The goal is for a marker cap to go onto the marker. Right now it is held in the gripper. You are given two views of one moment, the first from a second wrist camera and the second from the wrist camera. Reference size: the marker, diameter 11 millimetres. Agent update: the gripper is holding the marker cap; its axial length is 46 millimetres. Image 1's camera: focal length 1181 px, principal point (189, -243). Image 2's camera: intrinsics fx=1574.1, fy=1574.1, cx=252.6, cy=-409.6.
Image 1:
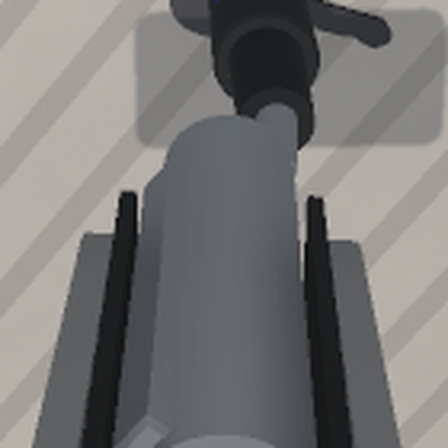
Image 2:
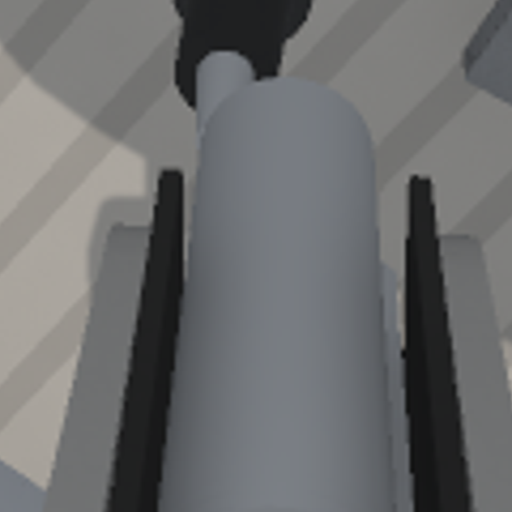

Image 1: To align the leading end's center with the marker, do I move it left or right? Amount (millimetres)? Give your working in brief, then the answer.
Leading end at (228, 171), marker at (283, 170)
Gap along the axis ≈ 0.6 mm
Pushed straight on, it lands at (228, 168)
Its miss has a component of 55.0 px left
Scale that way ≈ 8.45 px/mm
Offset = 55.0 / 8.45 = 6.5 mm
So: Right, 6.5 mm

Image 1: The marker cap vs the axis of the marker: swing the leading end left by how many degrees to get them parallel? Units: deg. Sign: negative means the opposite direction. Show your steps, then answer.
Leading end at (228, 171)
30 mm back along its center line: (227, 363)
If it were straight, that would be at (244, 359)
The difference has a component of 17.5 px left
At about 10.73 px/mm, that's 17.5 / 10.73 = 1.6 mm
Its back end leans asin(1.6 / 30) = 3° that way, so its leading end points right
So: 3

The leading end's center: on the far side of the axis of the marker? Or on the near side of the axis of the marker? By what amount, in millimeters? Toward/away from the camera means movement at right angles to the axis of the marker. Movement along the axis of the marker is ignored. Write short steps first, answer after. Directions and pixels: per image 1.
Image 1: leading end at (228, 171), marker at (283, 170)
Image 2: leading end at (286, 152), marker at (213, 141)
Let g be the gap along the axis, d the offset away from image 1's camera, and s the offset to the right in image 1
s ≈ -6.5 mm
In image 1 it looks -0.8 mm out along the axis: 0.56 g + 0.83 d + 0.03 s = -0.8
In image 2 it looks -0.3 mm out along the axis: 0.59 g - 0.78 d + 0.23 s = -0.3
Solving: g = 0.6 mm, d = -1.1 mm
So: Near side, 1.1 mm

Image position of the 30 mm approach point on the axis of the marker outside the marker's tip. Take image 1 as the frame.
(313, 356)

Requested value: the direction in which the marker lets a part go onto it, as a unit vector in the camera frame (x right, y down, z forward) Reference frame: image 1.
[-0.02, -0.24, 0.97]

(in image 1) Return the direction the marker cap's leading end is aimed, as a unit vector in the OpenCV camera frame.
[0.04, -0.26, 0.97]

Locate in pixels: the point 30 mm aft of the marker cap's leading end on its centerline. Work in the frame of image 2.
(279, 410)

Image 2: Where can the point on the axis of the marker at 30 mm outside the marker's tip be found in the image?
(165, 399)

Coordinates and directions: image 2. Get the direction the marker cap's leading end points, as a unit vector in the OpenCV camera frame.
[0.04, -0.26, 0.97]

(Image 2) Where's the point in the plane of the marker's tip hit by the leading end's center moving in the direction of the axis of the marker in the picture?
(287, 148)
